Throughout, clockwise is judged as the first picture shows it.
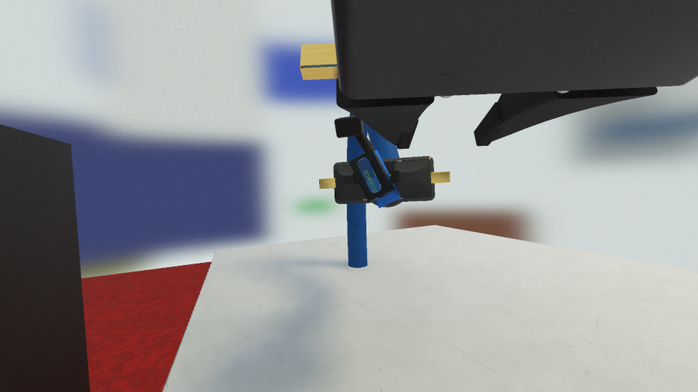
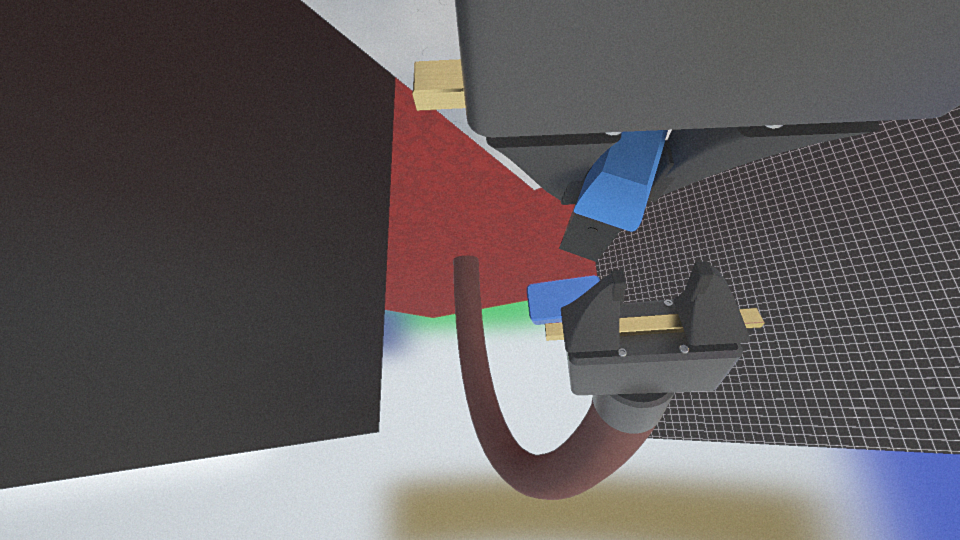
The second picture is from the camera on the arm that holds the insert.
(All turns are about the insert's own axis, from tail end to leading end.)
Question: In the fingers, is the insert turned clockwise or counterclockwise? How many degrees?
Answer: counterclockwise, 24°

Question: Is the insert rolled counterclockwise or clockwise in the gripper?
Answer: counterclockwise
